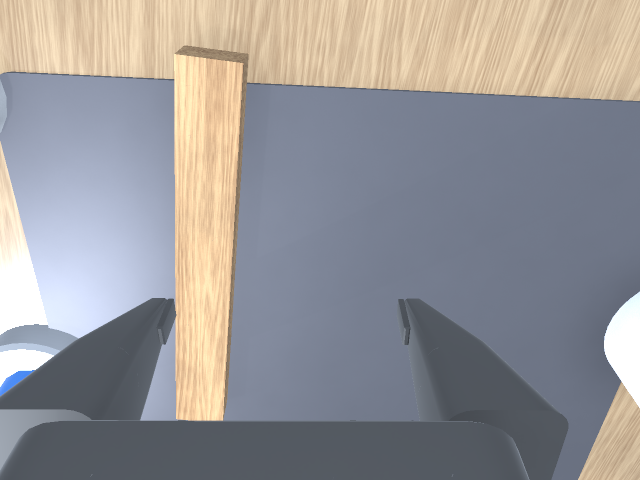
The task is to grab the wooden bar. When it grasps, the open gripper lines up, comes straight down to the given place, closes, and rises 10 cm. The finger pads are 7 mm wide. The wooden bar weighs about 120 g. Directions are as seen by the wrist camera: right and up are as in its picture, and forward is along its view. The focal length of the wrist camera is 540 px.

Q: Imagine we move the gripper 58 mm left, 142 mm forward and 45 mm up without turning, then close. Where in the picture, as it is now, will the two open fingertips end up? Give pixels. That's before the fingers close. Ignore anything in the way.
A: (141, 198) and (262, 199)

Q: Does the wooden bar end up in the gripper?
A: Yes
